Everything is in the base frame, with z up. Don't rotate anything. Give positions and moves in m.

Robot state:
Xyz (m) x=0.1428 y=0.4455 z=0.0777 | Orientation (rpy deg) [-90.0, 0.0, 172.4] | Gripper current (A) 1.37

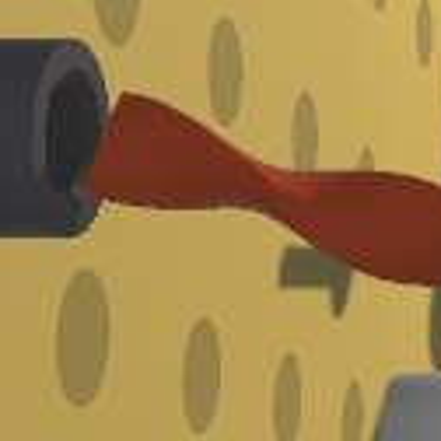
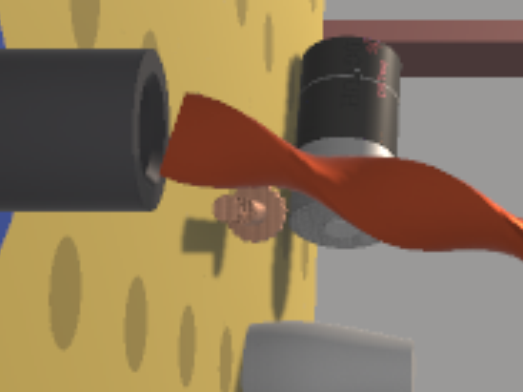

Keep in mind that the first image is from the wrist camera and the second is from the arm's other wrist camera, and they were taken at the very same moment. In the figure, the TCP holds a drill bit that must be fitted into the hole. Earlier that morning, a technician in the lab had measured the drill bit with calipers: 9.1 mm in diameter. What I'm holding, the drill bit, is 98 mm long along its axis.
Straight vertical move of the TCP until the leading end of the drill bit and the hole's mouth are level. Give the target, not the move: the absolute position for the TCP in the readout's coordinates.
x=0.1428 y=0.4455 z=0.0764
